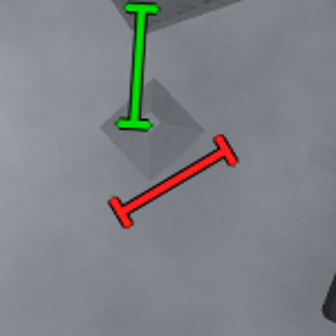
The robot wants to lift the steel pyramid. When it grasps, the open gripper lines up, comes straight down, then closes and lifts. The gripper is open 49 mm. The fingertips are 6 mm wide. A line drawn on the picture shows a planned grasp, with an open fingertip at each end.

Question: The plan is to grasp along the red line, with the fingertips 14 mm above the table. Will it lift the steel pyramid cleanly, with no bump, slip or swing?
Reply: No.
